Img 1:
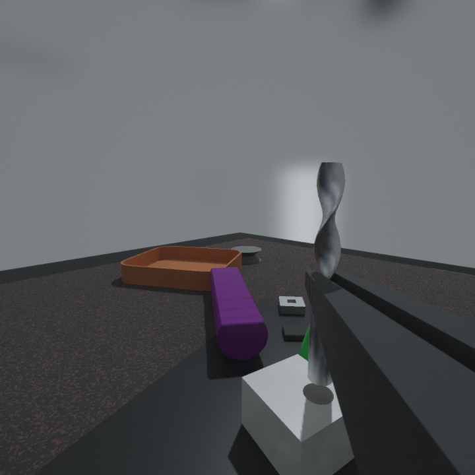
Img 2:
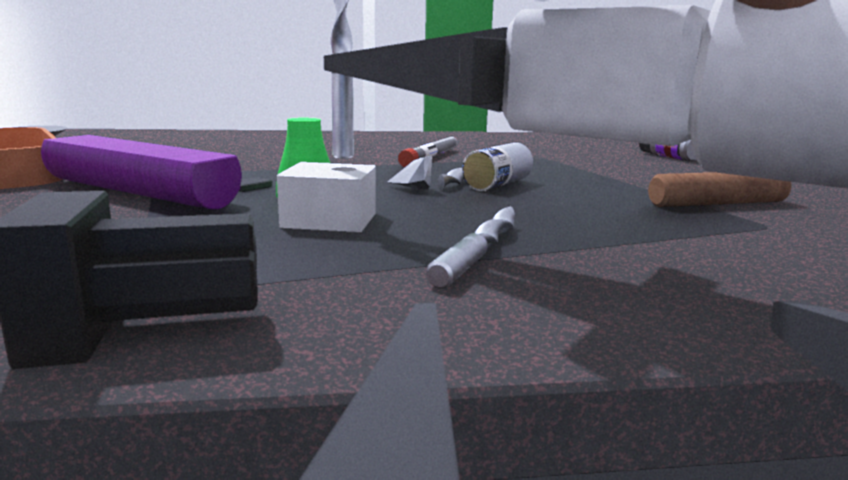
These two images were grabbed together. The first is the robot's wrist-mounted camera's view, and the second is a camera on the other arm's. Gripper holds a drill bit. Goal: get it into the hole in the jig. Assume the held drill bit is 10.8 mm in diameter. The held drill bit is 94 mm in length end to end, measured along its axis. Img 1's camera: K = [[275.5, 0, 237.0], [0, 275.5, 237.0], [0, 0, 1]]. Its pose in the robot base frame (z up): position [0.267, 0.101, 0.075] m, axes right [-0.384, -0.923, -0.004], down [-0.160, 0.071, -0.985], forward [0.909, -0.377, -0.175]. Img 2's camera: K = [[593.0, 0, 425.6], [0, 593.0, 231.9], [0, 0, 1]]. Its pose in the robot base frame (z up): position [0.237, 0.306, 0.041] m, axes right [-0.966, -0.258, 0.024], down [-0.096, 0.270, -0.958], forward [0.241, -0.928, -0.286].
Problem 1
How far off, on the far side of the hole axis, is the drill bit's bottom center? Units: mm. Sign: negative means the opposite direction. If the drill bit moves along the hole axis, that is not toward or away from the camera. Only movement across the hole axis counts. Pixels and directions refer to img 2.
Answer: 1.3

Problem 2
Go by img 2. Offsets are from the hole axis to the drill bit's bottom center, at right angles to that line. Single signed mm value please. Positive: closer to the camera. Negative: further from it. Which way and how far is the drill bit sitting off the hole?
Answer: -1.3

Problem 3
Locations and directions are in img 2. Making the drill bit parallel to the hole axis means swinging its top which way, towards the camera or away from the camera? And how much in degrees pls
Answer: 0°
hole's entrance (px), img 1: (318, 393)
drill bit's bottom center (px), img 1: (319, 379)
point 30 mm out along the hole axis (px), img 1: (321, 331)
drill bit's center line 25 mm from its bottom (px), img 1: (322, 328)
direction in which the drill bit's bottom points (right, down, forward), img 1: [0.00, 0.98, 0.18]
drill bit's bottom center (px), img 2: (343, 157)
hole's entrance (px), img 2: (343, 169)
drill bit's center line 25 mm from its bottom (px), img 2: (342, 107)
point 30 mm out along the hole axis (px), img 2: (342, 109)
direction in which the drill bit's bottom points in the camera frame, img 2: [-0.03, 0.96, 0.29]
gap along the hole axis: 6.0 mm
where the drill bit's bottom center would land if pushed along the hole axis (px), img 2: (343, 168)
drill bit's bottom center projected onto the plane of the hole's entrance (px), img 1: (319, 391)
